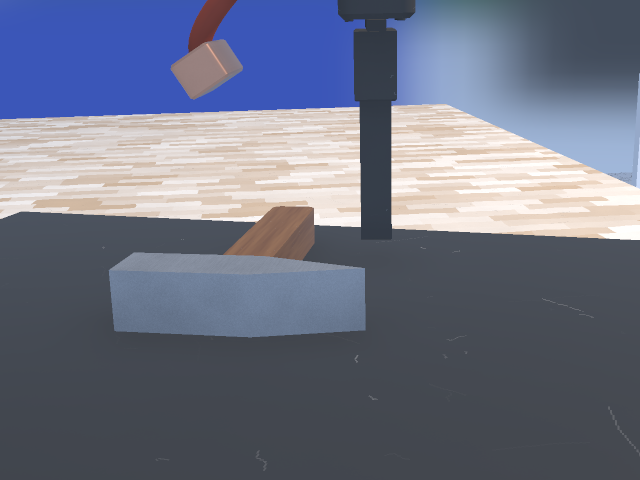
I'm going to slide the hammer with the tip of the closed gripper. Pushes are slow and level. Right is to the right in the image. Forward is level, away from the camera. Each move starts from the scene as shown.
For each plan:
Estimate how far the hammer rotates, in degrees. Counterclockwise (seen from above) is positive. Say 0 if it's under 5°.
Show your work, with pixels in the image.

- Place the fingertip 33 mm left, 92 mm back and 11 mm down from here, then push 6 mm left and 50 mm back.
Center of mass: (222, 290)
Path: (324, 302) to (311, 338)
Looking along the push, its line passes 49 mm left of the center of mass.
Pushing on the left turns it clockwise.
Answer: -32

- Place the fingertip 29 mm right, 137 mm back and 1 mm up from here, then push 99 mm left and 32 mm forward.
Center of mass: (222, 290)
Path: (457, 305) to (248, 288)
Looking along the push, its line passes 2 mm right of the center of mass.
That leaves almost no lever to turn it.
Answer: 0

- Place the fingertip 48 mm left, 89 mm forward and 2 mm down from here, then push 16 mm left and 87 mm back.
Center of mass: (222, 290)
Path: (302, 208) to (273, 240)
Looking along the push, its line passes 1 mm left of the center of mass.
That leaves almost no lever to turn it.
Answer: 0
